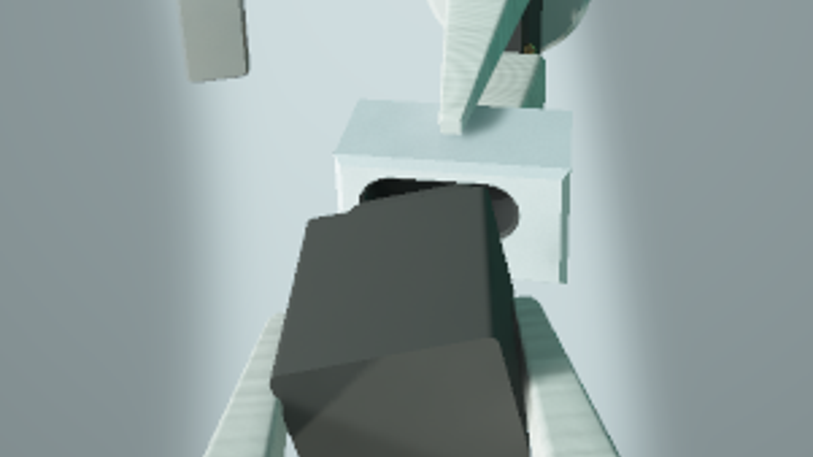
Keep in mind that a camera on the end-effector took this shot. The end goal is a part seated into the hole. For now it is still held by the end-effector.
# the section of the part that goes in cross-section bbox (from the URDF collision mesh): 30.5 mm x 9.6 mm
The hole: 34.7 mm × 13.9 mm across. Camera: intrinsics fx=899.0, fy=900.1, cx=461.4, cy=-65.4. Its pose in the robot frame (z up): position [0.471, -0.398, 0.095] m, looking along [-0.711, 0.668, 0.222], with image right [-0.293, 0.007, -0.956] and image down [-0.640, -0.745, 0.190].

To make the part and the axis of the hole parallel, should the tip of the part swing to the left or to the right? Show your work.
Tip at (415, 210)
30 mm back along its center line: (408, 329)
If it were straight, that would be at (382, 327)
The difference has a component of 25.5 px to the right
At about 6.1 px/mm, that's 25.5 / 6.1 = 4.2 mm
Its back end leans asin(4.2 / 30) = 8° that way, so its tip points to the left
=> Right
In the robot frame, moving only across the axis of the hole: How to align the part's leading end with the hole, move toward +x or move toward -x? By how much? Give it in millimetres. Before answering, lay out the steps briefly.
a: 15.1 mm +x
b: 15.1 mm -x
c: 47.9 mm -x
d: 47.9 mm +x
Move to the right ≈ 4.6 mm, along [-0.42, -0.21, -0.89]
Move further from the camera ≈ 16.9 mm, along [-0.78, -0.42, 0.46]
x: 4.6 × -0.42 + 16.9 × -0.78 = -15.1 mm
=> b
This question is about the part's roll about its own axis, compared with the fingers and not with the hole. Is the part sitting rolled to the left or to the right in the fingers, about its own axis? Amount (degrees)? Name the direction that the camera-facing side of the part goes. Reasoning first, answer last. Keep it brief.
Across its tip, its midline runs from (349, 223) to (482, 197)
Square in the fingers, that would run from (346, 212) to (484, 209)
So it's rolled about 12° to the left
=> Left, 12 degrees
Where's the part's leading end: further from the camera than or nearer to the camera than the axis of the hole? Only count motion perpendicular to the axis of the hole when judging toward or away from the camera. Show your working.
Tip at (415, 210), hole at (438, 210)
Gap along the axis ≈ 22.9 mm
Pushed straight in, it lands at (434, 143)
Its miss has a component of 63.0 px nearer to the camera
Scale that way ≈ 3.72 px/mm
Offset = 63.0 / 3.72 = 16.9 mm
=> Nearer
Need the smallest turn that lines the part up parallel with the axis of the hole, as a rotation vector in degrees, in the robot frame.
[-7, -4, 2]
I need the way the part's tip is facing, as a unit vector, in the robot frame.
[-0.43, 0.89, 0.15]
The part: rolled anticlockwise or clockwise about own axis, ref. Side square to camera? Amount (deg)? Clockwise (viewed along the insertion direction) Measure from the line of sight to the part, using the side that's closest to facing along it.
Anticlockwise, 16 degrees
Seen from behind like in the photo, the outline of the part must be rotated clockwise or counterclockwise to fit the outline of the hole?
clockwise
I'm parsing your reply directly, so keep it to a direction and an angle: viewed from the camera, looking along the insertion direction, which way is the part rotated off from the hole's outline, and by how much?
counterclockwise 12°
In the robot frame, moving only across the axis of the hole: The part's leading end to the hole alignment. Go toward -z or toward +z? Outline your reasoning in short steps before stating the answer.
Move to the right ≈ 4.6 mm, along [-0.42, -0.21, -0.89]
Move further from the camera ≈ 16.9 mm, along [-0.78, -0.42, 0.46]
z: 4.6 × -0.89 + 16.9 × 0.46 = 3.7 mm
=> +z
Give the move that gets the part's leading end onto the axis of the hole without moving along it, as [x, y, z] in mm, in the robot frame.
[-15.1, -8.1, 3.8]
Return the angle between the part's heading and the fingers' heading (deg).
4 degrees
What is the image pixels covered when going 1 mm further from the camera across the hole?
3.6
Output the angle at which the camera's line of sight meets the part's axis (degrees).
38 degrees
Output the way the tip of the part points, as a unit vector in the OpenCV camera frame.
[-0.01, -0.36, 0.93]
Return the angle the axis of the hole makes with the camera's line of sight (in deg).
39 degrees
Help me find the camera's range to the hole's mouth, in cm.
21.2 cm
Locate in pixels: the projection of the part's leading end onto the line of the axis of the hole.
(420, 282)
